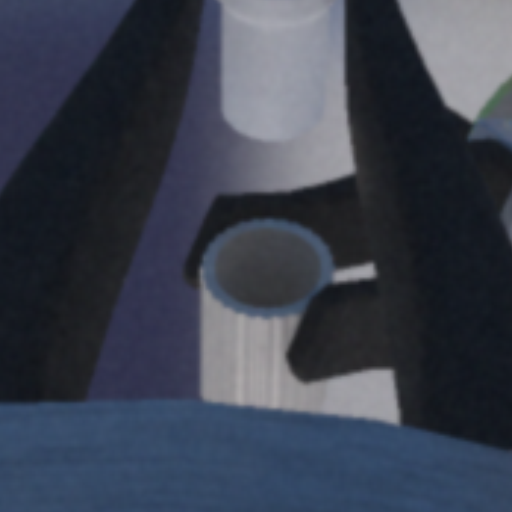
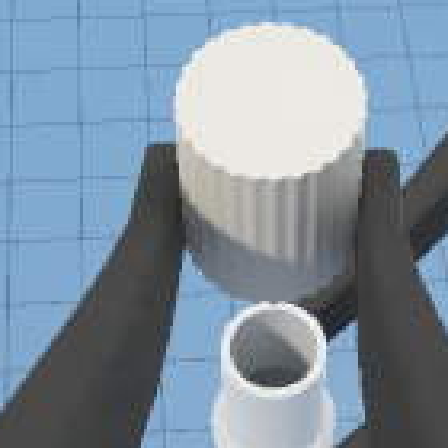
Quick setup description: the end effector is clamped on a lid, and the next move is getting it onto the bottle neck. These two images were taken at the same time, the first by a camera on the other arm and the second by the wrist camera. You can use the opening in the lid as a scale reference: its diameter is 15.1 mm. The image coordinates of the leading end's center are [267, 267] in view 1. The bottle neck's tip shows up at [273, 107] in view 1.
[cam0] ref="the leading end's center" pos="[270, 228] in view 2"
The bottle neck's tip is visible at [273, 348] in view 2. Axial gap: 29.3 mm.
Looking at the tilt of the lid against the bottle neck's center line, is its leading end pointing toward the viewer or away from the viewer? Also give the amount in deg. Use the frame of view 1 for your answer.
0 degrees
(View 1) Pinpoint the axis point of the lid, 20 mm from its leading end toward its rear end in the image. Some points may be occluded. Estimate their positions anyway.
[265, 364]
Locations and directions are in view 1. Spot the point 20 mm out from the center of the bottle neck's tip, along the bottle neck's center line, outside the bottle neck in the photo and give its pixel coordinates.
[269, 220]
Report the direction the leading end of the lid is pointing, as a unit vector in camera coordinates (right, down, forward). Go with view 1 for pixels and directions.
[0.04, -0.85, -0.53]
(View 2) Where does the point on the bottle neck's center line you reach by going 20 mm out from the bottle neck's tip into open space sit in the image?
[273, 268]
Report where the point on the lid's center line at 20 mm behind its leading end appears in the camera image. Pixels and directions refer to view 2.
[270, 125]
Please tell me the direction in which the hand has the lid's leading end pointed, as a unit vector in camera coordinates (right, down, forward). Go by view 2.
[-0.03, 0.58, 0.81]
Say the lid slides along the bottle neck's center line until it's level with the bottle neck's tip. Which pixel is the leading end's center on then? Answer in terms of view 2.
[270, 349]
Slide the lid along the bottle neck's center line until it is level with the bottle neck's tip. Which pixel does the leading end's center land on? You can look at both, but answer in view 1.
[272, 105]
